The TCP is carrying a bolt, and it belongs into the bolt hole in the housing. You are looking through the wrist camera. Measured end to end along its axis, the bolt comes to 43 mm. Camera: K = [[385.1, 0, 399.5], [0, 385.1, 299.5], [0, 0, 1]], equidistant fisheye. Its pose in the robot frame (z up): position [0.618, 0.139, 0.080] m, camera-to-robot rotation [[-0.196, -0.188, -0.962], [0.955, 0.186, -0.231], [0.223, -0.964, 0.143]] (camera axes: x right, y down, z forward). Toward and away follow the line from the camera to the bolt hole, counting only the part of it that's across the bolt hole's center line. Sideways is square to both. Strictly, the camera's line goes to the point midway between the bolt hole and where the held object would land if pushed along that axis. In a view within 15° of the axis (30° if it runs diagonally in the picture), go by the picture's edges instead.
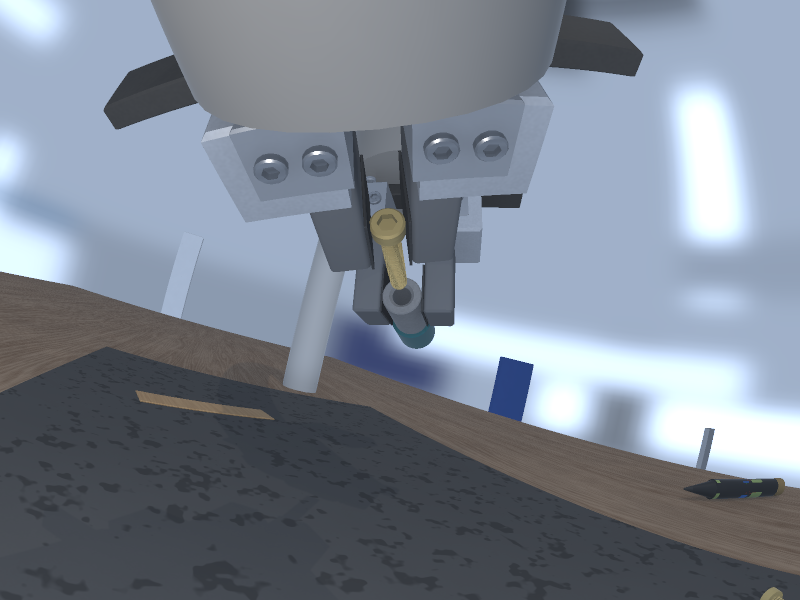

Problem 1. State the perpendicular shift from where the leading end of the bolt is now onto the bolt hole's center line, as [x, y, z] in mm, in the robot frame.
[0.4, 0.5, -2.4]

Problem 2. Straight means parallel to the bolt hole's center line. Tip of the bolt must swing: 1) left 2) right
2

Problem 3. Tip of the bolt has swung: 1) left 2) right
1

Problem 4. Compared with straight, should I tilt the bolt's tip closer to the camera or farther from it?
Closer to the camera.

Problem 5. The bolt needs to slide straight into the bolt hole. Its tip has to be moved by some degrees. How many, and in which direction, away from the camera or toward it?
4 degrees, toward the camera.

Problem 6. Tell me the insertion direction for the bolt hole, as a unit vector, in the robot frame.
[-0.99, 0.00, -0.16]

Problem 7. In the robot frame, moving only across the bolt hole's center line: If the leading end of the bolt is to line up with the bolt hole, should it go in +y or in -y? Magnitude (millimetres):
0 mm

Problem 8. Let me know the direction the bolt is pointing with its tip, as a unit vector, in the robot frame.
[-0.98, -0.10, -0.15]

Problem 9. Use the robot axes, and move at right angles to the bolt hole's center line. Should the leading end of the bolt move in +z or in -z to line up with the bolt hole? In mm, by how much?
-z, 2 mm

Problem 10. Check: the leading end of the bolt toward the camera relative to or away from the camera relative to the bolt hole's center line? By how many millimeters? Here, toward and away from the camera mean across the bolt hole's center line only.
Away, 2 mm

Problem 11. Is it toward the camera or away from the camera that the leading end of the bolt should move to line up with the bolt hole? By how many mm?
Toward, 2 mm
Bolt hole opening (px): (401, 295)
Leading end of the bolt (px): (399, 282)
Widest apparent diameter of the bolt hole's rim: 19 px
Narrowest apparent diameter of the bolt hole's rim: 18 px
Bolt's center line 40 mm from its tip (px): (388, 228)
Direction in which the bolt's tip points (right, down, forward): [0.07, 0.31, 0.95]
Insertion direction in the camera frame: [0.16, 0.34, 0.93]
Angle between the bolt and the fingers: 8°
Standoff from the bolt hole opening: 7 mm
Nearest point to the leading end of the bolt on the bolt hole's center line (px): (398, 288)
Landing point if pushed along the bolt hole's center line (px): (401, 289)
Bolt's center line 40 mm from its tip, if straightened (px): (374, 223)
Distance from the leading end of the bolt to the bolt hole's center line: 2 mm
